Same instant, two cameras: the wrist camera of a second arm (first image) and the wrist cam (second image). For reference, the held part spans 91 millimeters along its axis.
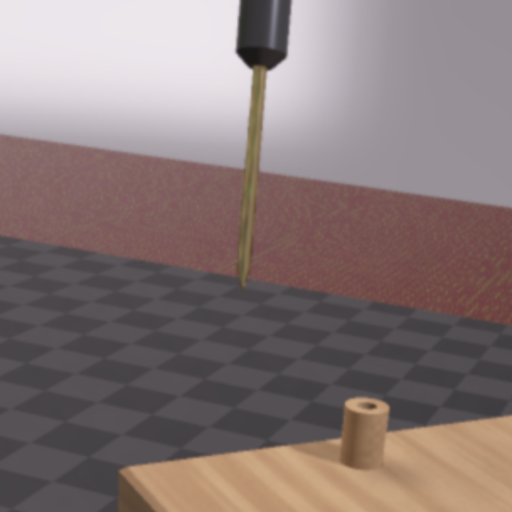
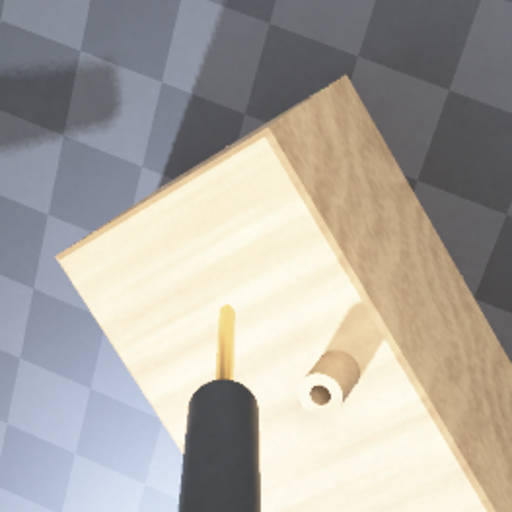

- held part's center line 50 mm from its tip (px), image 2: [221, 472]
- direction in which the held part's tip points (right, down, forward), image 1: [-0.08, 1.00, 0.05]
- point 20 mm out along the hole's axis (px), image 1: [380, 285]

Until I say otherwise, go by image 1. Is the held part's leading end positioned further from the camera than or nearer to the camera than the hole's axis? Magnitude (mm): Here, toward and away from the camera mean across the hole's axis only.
nearer, 6.7 mm

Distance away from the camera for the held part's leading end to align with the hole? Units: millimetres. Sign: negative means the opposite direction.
+6.7
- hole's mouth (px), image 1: [367, 405]
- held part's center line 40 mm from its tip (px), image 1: [263, 21]
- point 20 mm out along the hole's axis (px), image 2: [278, 451]
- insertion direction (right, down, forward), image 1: [-0.07, 0.92, 0.39]

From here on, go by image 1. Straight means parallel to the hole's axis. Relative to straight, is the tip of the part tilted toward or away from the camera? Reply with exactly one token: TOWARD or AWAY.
TOWARD

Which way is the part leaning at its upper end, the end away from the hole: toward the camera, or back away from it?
Back away from it
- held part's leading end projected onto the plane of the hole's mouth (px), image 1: [234, 408]
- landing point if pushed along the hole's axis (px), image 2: [273, 261]
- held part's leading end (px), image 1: [241, 289]
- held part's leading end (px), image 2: [227, 304]
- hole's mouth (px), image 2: [320, 395]
